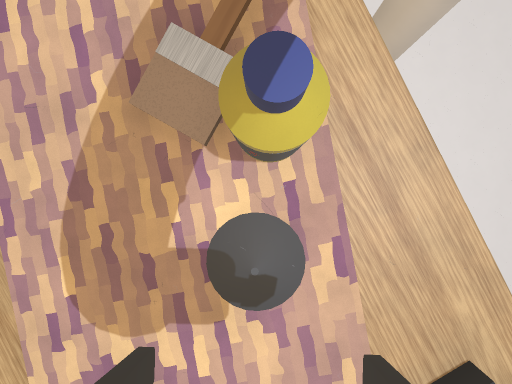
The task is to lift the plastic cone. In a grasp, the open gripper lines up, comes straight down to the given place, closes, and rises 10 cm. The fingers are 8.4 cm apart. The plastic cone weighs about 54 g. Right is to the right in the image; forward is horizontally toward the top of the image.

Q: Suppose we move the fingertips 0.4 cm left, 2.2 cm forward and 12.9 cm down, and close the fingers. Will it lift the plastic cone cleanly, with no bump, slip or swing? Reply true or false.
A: false

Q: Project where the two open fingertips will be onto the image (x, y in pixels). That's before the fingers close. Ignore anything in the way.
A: [201, 249] and [310, 252]

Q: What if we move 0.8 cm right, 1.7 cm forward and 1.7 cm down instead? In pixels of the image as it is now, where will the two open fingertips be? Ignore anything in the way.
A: [183, 306] and [369, 313]

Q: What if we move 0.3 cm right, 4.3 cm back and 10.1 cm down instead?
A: [204, 349] and [325, 353]

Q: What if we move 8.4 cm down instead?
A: [194, 296] and [325, 300]

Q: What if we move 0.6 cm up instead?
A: [150, 371] and [366, 378]

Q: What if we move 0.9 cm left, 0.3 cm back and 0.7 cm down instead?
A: [139, 361] and [337, 368]
